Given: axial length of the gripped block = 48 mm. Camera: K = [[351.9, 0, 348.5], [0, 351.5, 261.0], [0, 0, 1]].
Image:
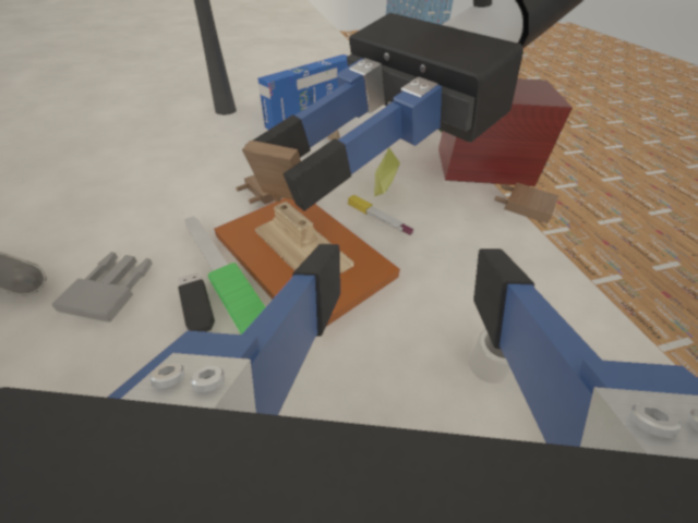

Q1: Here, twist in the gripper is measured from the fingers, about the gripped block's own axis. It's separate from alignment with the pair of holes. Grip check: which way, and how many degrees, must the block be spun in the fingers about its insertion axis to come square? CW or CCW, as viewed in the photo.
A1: CW 23°
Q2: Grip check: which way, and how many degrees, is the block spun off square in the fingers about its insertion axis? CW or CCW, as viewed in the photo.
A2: CCW 23°
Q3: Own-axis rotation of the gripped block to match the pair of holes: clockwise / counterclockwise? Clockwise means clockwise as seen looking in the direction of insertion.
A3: Clockwise
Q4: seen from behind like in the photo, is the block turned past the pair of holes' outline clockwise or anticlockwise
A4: anticlockwise
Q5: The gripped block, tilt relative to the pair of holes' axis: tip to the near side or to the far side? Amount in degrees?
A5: Far side, 10°
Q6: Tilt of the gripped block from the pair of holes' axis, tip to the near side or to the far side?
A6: Far side
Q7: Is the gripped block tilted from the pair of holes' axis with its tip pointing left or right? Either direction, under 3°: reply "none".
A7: Right
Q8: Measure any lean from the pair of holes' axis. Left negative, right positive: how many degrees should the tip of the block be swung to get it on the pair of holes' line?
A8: -12°
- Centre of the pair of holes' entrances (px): [293, 214]
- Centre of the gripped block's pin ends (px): [291, 204]
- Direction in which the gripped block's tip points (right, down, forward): [0.15, 0.54, 0.83]
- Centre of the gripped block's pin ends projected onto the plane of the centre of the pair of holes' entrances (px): [293, 214]
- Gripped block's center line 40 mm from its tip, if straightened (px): [286, 152]
